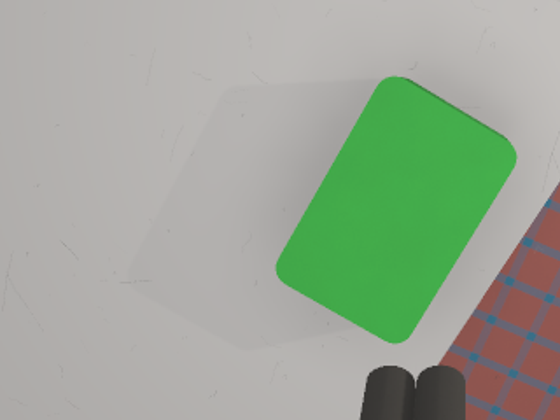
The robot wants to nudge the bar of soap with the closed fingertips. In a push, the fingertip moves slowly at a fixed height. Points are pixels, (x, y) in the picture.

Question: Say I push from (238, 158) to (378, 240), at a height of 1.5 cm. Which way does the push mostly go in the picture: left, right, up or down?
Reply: right

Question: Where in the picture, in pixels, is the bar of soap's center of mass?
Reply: (398, 207)

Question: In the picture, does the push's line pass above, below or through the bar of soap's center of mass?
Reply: Below it

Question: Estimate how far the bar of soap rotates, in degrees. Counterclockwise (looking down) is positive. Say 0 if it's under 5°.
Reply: 45
